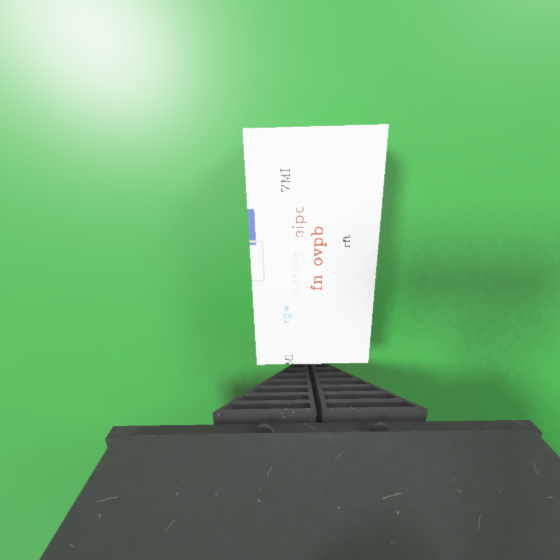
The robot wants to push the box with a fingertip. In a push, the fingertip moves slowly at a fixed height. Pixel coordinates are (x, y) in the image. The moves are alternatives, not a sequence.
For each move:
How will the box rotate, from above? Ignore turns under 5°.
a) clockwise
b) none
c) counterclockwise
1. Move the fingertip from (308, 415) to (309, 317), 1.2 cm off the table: b
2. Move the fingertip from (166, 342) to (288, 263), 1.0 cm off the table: c
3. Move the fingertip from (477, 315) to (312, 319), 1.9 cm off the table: a
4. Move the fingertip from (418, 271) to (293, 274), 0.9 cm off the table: a
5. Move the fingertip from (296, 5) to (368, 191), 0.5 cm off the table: a
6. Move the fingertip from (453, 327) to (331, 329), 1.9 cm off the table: a
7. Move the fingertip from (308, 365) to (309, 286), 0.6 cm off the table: b
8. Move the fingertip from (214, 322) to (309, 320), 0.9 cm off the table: c
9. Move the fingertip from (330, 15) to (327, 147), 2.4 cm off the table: b
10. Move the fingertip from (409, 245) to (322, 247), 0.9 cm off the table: b
